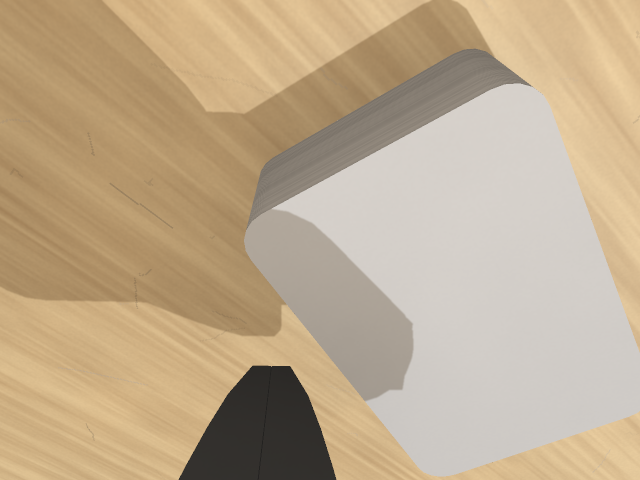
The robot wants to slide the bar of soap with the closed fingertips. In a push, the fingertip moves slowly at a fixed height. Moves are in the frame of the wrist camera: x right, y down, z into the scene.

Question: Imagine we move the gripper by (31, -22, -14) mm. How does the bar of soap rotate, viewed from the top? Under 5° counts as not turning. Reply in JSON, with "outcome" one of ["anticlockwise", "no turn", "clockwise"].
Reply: {"outcome": "clockwise"}

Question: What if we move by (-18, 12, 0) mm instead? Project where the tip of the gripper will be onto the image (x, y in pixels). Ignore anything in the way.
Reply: (201, 430)

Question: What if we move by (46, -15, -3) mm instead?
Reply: (455, 324)
